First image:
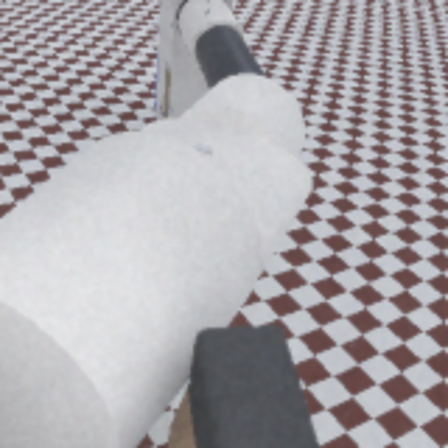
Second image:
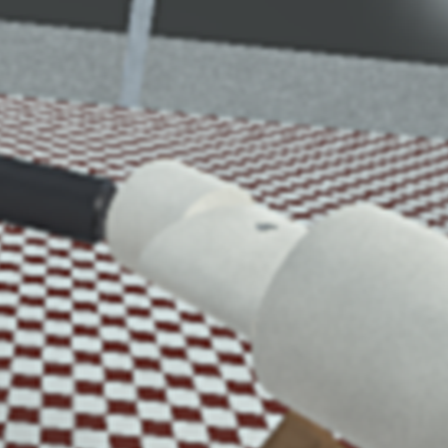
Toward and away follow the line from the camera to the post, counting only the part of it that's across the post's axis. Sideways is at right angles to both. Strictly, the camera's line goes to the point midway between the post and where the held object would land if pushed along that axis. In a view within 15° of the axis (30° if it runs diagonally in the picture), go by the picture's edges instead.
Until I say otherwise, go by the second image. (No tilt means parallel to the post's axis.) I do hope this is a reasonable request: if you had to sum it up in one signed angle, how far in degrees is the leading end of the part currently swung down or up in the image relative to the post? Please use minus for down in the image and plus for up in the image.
+10.5°
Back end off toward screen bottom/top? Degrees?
Toward screen bottom, 10.5°
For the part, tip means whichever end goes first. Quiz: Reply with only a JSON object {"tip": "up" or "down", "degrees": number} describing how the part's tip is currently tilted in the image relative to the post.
{"tip": "up", "degrees": 10.5}
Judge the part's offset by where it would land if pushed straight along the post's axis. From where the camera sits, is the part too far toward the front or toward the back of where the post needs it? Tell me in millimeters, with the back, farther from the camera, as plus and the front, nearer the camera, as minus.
-4.2 mm
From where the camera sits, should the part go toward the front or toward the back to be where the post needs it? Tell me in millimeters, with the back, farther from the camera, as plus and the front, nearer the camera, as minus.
+4.2 mm
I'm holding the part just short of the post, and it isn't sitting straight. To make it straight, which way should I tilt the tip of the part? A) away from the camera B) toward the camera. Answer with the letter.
B
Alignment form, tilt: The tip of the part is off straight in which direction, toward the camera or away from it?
The tip is off straight by 31.2° away from the camera.
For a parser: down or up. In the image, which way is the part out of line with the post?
up
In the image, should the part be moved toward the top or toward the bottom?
Bottom
